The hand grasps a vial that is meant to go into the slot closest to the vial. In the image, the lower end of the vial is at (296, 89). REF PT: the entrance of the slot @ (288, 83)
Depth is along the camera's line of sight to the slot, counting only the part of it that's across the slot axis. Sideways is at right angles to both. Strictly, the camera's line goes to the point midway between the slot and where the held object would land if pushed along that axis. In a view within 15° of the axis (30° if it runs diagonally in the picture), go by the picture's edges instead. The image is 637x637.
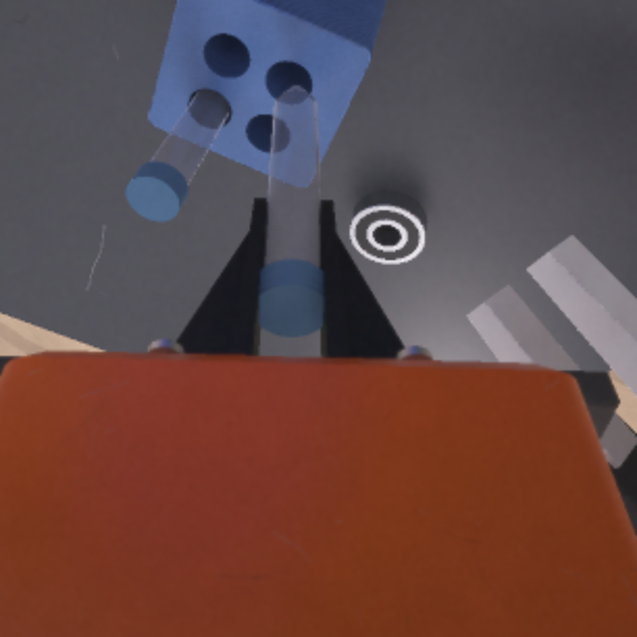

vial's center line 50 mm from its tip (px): (293, 208)
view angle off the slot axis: 31°
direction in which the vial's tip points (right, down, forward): [0.02, -0.60, 0.80]
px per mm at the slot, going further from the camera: 3.2
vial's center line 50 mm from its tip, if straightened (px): (246, 201)
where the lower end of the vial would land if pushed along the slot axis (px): (299, 83)

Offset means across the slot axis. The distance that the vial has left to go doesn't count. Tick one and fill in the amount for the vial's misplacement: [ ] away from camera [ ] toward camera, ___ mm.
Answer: Toward camera, 1.3 mm

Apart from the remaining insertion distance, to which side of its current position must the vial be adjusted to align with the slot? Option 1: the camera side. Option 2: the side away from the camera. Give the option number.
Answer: 2

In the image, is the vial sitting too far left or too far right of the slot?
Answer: Right
